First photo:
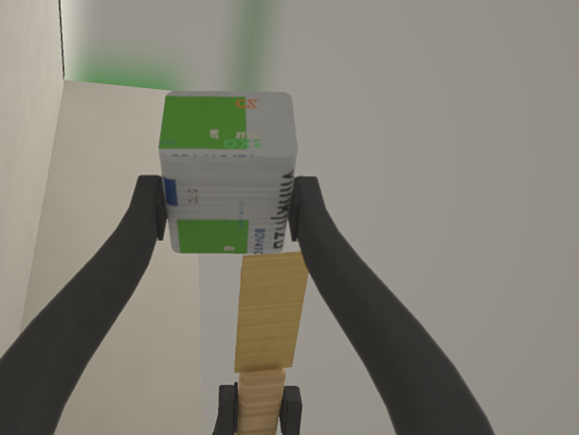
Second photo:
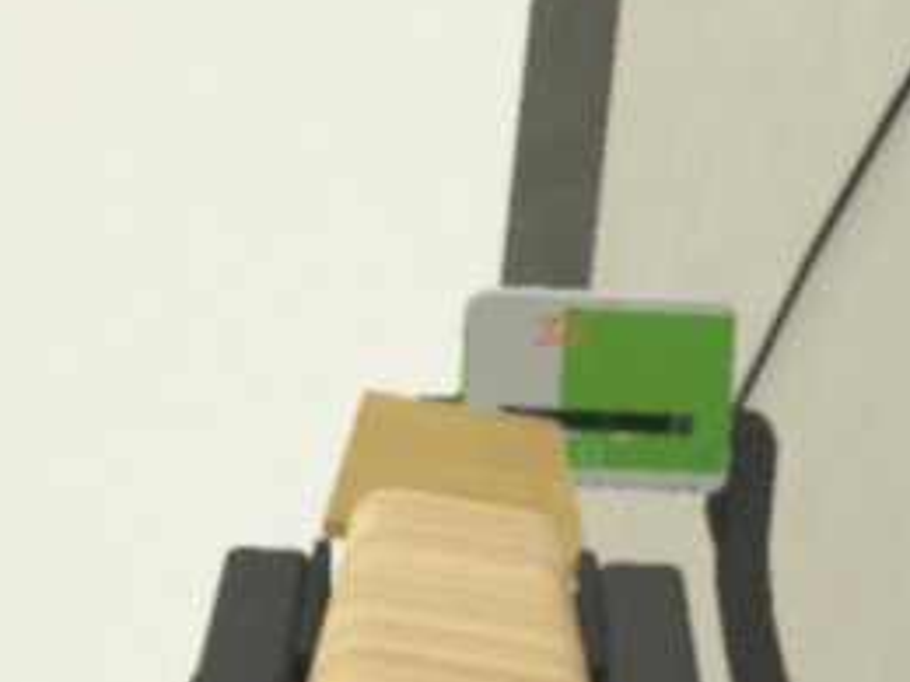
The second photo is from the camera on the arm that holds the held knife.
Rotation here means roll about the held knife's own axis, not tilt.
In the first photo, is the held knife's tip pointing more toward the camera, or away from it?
toward

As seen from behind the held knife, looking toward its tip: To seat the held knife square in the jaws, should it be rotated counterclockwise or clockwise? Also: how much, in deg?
7.6 deg counterclockwise

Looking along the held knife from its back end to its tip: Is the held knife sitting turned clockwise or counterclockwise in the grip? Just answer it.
clockwise
